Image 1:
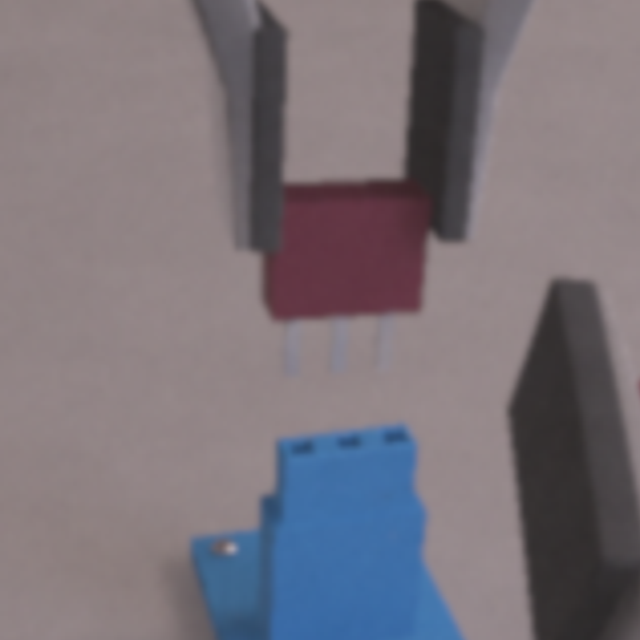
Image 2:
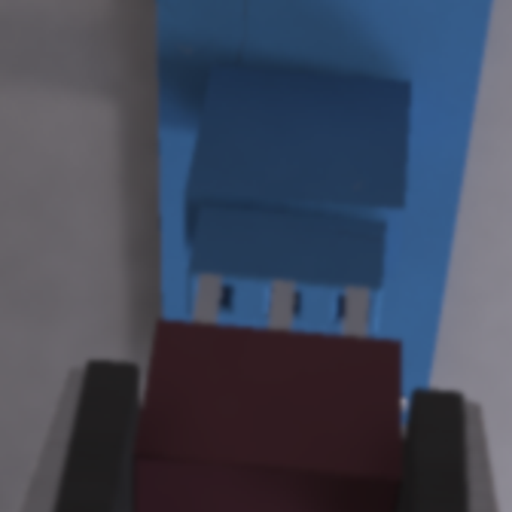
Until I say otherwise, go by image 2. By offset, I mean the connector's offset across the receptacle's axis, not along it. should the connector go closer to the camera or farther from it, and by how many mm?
farther from the camera, 8.9 mm

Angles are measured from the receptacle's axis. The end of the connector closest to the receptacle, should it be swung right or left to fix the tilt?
It should be swung right.

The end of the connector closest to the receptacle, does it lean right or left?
It leans left.

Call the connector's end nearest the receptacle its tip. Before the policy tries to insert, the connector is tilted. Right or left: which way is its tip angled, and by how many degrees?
Left, 2 degrees

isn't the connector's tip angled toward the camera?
no

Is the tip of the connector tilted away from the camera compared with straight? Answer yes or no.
yes

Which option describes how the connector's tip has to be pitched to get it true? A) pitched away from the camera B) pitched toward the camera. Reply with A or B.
B
